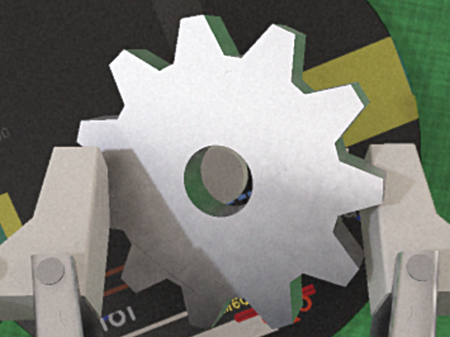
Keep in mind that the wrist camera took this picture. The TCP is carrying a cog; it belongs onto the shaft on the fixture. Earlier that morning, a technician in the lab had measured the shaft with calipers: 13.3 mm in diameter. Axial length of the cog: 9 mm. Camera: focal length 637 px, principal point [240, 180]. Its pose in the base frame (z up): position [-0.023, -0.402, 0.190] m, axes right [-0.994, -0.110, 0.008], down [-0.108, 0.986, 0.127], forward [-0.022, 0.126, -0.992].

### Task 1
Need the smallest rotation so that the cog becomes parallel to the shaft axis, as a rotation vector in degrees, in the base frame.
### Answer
[7, -18, 0]
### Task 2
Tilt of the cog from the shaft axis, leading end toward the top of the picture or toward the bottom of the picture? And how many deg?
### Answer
up, 4.8 degrees
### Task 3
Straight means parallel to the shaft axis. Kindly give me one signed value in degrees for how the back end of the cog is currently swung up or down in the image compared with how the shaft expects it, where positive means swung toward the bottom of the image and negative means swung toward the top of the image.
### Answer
+4.8°
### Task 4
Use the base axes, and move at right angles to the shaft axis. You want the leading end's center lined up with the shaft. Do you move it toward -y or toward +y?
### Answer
+y
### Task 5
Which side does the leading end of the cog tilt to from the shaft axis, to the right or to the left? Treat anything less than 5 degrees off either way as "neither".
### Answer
right
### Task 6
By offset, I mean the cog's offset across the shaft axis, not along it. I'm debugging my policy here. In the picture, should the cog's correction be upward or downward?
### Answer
Downward
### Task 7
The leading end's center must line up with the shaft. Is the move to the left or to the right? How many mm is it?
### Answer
left, 3 mm
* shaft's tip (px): [217, 175]
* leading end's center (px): [233, 172]
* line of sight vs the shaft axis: 7.0 degrees
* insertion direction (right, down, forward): [-0.01, -0.13, 0.99]
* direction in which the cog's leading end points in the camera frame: [0.31, -0.20, 0.93]
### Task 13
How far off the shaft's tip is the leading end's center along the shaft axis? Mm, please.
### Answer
Hard to tell from nearly end-on: roughly 8 to 23 mm. A look from the side would settle it.
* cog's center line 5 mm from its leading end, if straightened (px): [232, 175]
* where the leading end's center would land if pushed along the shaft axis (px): [233, 166]
